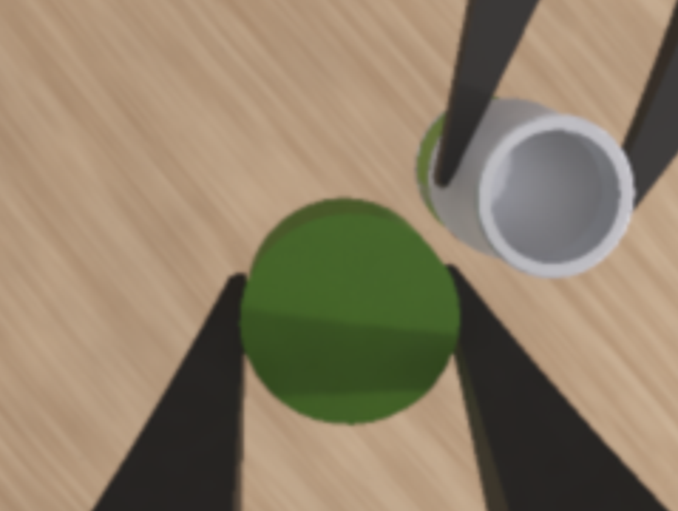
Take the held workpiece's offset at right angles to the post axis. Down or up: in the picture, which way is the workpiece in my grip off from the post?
down
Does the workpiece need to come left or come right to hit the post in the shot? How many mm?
Right, 36 mm
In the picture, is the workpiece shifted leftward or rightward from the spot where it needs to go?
It's shifted leftward.
